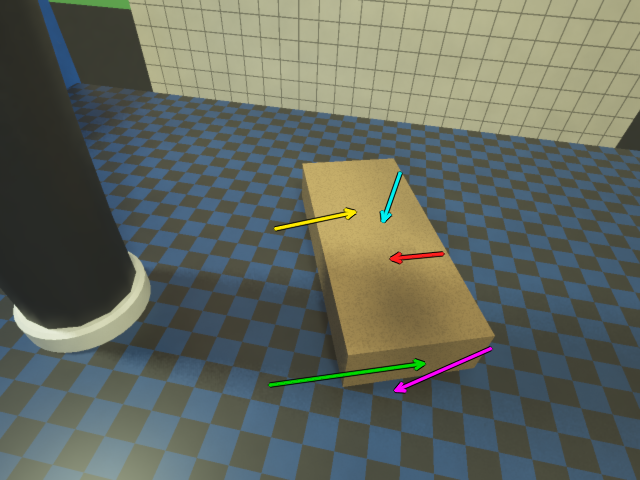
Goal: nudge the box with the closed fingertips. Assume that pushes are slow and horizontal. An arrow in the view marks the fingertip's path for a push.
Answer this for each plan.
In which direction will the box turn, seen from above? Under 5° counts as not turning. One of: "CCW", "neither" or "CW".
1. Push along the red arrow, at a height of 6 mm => neither
